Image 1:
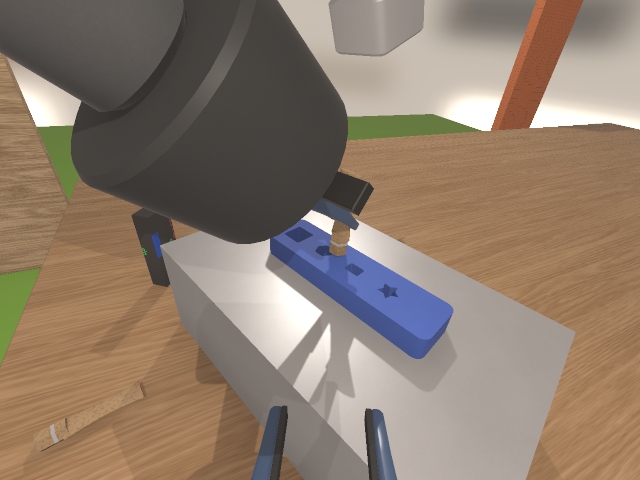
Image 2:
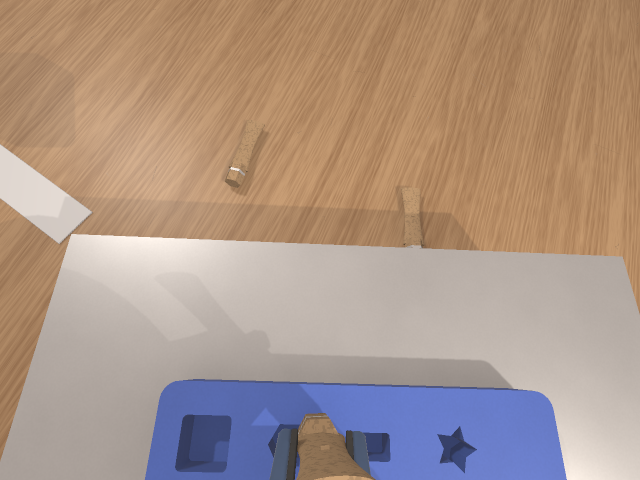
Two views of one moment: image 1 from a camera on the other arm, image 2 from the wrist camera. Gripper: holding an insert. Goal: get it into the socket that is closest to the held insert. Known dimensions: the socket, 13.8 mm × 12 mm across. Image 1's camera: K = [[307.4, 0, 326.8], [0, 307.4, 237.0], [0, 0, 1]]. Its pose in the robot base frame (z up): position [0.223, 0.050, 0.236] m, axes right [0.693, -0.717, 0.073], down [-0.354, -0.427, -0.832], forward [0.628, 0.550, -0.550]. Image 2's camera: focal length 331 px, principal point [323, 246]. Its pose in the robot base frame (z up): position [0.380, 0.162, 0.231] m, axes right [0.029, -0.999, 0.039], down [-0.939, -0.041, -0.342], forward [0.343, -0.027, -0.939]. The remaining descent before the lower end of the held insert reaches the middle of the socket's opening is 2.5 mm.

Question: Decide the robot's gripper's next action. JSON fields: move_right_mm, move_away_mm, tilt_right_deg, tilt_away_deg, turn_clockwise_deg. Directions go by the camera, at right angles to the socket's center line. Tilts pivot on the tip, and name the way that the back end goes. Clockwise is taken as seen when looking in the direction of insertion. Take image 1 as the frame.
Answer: {"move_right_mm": -9.2, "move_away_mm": 2.3, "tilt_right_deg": -2, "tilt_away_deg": 1, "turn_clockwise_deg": 3}
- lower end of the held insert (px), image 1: [337, 251]
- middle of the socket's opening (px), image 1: [324, 250]
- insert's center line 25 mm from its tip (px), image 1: [342, 220]
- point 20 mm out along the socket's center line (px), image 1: [326, 226]
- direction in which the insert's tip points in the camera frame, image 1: [-0.12, 0.82, 0.56]
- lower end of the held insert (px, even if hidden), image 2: [315, 432]
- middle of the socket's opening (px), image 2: [289, 444]
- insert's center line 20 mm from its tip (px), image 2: [320, 444]
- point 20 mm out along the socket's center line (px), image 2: [284, 461]
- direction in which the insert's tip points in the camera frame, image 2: [-0.08, 0.36, 0.93]
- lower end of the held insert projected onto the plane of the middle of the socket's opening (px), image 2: [315, 431]
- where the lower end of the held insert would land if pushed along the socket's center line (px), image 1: [337, 253]
